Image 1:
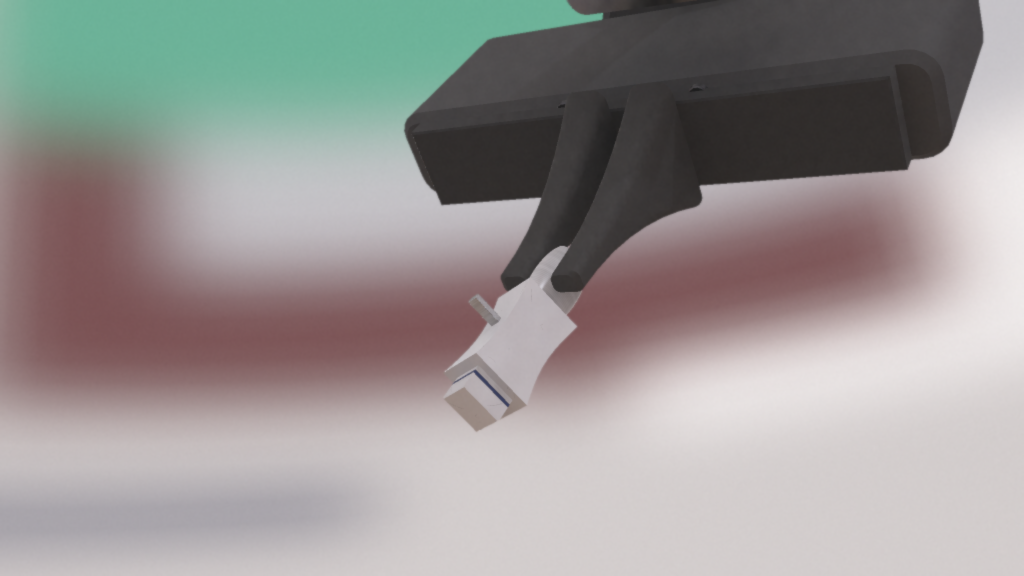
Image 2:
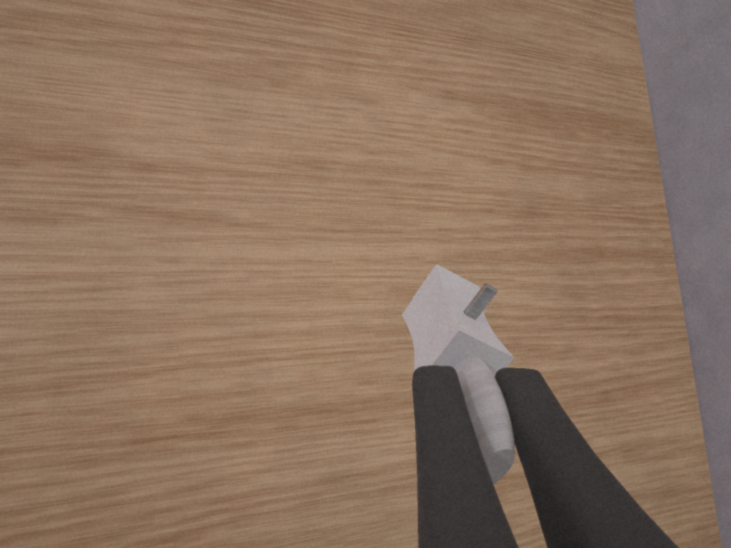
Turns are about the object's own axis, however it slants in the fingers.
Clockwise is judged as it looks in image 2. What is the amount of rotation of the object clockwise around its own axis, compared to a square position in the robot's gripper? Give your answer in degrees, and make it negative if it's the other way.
27

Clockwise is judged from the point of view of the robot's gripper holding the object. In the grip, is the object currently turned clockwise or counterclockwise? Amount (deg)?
27° clockwise

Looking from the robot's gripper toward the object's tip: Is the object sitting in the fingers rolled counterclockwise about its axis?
no

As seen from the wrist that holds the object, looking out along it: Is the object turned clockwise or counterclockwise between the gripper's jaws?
clockwise
